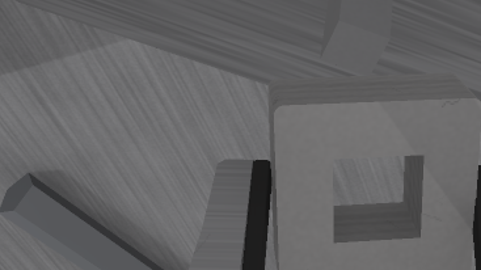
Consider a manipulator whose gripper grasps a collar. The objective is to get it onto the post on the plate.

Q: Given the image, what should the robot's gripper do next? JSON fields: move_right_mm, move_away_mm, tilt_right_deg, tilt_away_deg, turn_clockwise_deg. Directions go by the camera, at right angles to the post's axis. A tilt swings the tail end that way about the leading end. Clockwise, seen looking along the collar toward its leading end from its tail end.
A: {"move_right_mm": -2.6, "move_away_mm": -0.4, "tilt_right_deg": -10, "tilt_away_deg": 28, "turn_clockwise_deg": 20}
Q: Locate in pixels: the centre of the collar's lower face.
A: (363, 166)
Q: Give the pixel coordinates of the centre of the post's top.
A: (354, 49)
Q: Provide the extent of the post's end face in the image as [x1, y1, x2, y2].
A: [320, 20, 390, 76]
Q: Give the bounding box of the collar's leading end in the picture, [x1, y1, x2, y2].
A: [267, 71, 458, 254]
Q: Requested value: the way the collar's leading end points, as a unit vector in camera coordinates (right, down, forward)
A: [-0.15, -0.43, 0.89]
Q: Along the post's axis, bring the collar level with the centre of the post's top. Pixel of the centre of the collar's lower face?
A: (373, 53)
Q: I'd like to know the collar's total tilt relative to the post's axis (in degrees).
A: 29
